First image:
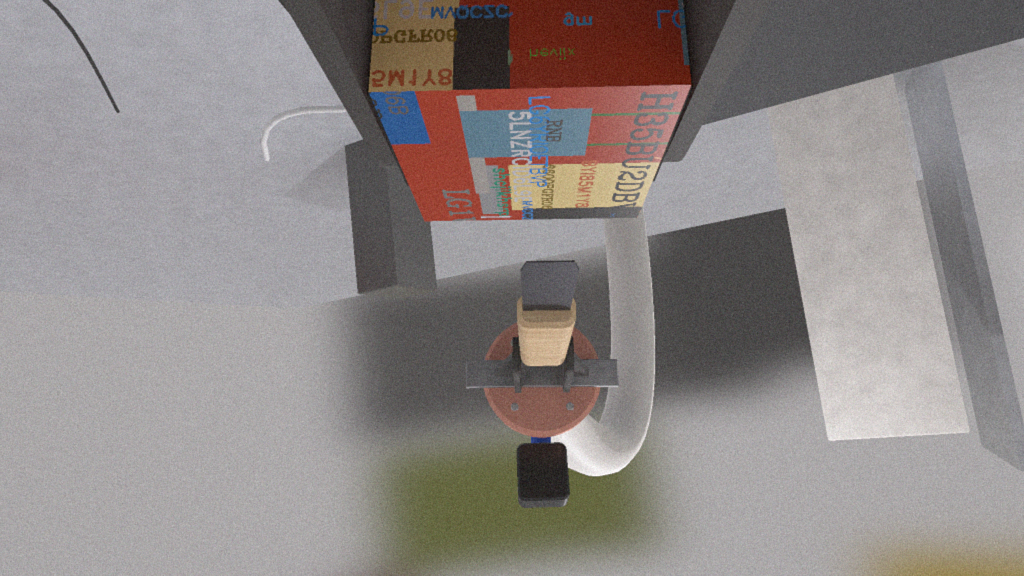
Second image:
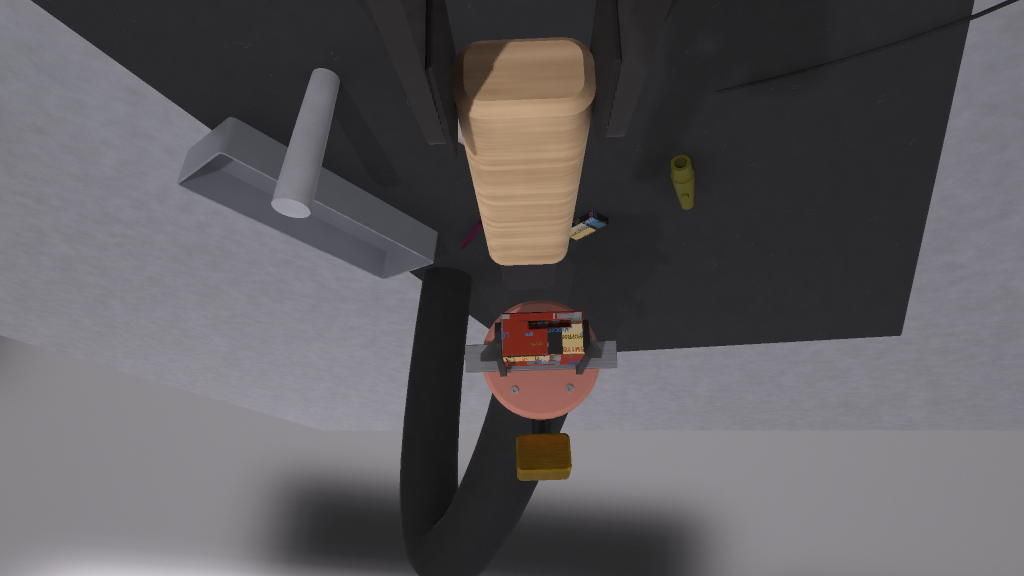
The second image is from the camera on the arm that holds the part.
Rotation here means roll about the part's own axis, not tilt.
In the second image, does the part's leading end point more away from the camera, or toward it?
away
